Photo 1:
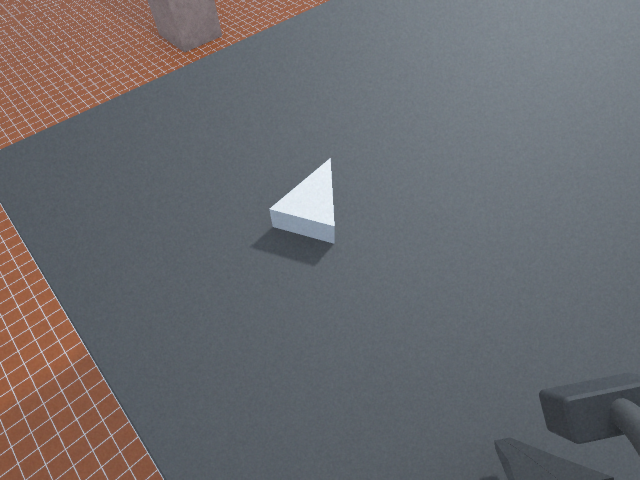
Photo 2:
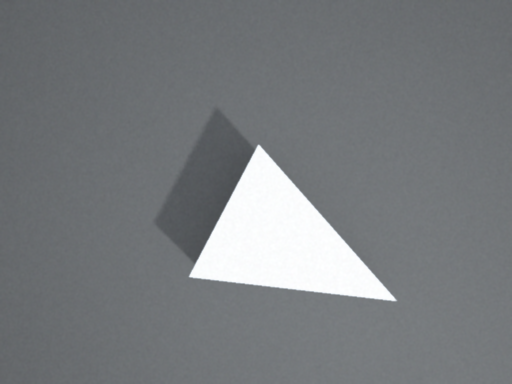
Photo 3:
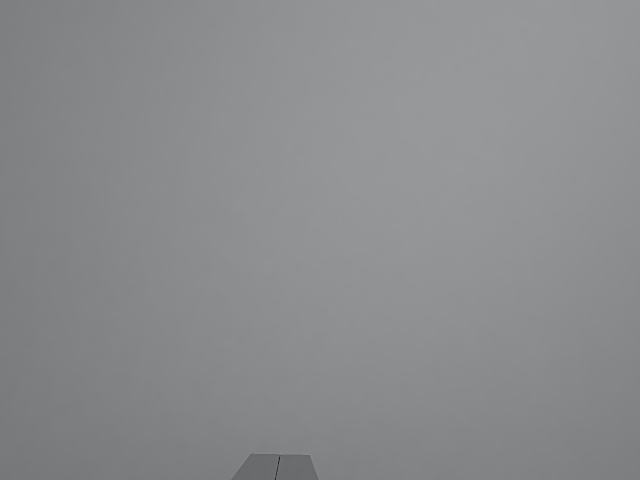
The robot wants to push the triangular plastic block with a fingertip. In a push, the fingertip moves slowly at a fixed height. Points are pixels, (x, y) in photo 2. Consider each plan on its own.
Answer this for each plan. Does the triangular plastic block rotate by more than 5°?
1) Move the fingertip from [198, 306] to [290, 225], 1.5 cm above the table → Yes
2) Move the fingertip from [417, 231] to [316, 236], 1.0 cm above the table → Yes
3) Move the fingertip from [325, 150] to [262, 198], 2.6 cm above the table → Yes
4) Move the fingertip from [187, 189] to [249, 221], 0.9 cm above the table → No
